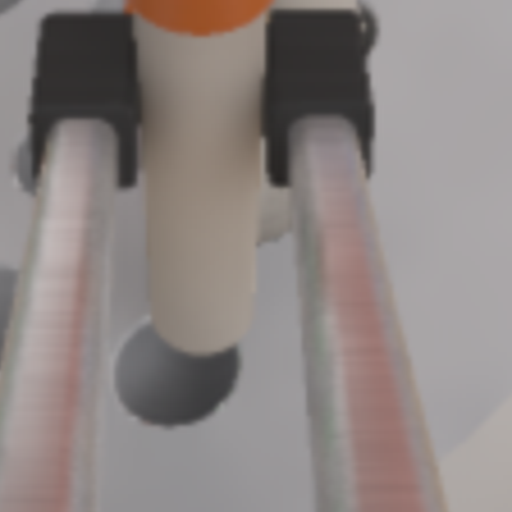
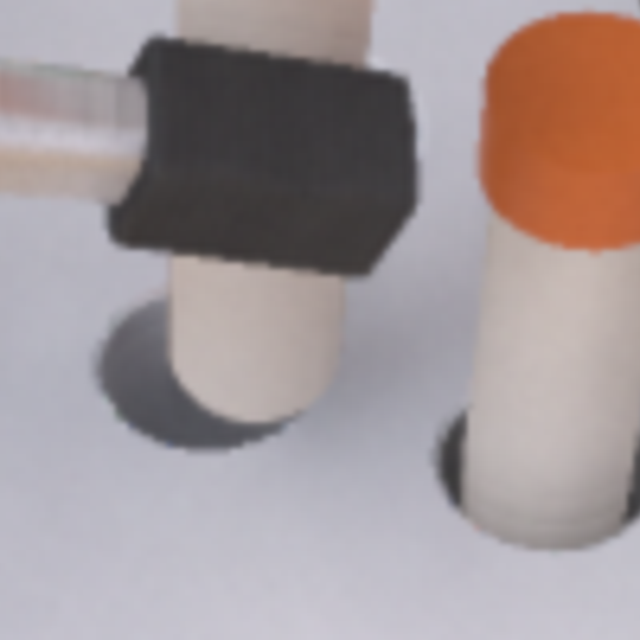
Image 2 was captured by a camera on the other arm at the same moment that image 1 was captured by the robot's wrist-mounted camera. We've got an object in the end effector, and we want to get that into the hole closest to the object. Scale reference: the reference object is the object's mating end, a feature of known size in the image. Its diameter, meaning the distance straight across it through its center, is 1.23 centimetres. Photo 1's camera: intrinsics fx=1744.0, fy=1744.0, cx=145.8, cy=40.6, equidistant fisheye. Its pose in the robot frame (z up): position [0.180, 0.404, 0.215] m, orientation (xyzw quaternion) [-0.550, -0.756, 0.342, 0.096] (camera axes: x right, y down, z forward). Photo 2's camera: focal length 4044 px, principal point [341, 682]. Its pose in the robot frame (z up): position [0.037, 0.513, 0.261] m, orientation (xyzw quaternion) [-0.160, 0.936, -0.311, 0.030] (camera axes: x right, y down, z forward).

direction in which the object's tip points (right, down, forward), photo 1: [0.03, 0.63, 0.78]
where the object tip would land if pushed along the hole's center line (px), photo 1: [213, 340]
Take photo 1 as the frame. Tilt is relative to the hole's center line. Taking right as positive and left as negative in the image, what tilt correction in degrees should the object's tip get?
11°
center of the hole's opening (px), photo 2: [206, 364]
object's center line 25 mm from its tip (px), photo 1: [201, 195]
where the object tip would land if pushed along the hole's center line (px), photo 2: [252, 412]
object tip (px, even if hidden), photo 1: [202, 313]
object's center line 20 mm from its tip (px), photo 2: [262, 208]
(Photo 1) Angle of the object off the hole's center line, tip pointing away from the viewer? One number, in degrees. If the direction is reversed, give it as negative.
5
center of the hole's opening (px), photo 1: [175, 366]
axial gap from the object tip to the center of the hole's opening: 6.7 mm
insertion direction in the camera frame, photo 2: [-0.04, 0.59, 0.80]
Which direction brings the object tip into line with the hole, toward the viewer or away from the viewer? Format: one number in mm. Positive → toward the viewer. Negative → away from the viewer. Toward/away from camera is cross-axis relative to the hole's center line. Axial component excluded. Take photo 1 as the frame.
1.3
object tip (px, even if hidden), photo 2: [254, 353]
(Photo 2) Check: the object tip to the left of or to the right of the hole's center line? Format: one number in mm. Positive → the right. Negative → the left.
3.5
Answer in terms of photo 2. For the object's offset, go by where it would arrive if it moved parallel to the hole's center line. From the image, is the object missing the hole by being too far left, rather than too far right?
No
